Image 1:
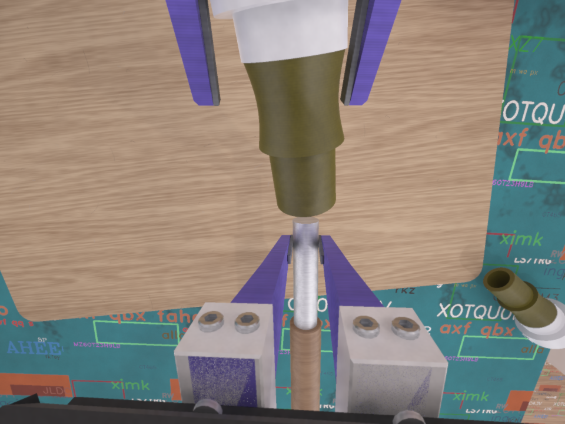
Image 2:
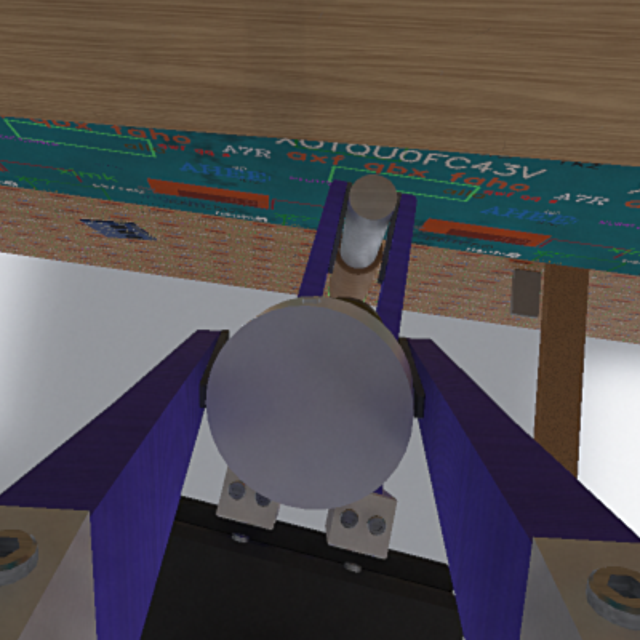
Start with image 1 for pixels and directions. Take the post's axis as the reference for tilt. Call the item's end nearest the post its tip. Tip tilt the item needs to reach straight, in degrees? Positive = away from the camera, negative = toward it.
-20°
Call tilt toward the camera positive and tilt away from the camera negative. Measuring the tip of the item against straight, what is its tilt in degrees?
-20°
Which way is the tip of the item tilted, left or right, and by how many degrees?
Right, 4 degrees
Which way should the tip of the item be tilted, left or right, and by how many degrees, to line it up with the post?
Left, 4 degrees
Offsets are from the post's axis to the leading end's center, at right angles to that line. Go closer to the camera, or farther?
Farther.
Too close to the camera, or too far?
Too close.
